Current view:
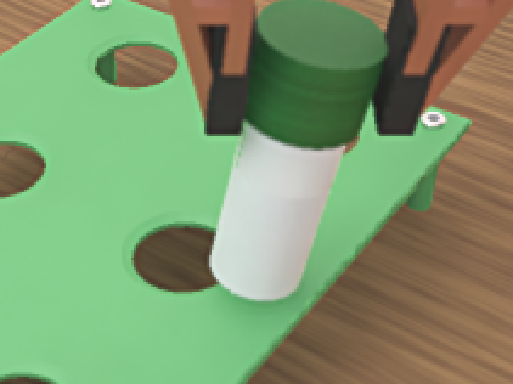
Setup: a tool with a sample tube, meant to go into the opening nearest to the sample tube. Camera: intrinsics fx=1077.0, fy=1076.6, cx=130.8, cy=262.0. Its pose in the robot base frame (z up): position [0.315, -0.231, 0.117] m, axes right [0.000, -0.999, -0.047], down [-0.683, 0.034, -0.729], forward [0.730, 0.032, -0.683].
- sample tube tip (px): (254, 271)
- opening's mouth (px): (183, 251)
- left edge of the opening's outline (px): (131, 251)
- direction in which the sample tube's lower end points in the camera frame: [-0.13, 0.72, 0.68]
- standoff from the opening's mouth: 1.3 mm
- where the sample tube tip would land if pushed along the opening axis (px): (254, 277)

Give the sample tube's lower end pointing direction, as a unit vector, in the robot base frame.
[0.00, 0.17, -0.98]

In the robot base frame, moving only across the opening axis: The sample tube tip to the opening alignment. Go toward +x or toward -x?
+x

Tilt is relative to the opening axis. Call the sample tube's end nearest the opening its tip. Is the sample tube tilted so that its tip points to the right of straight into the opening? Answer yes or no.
no

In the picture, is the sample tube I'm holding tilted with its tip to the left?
Yes

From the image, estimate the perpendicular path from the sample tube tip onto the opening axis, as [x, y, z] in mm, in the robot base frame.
[6.9, 11.4, 0.0]

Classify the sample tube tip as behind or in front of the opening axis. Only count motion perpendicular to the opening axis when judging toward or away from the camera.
in front

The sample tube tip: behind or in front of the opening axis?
in front

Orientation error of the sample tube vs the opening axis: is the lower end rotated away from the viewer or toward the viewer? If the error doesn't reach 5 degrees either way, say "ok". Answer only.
ok

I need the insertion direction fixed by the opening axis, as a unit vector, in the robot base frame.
[0.00, 0.00, -1.00]
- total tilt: 10.1 degrees
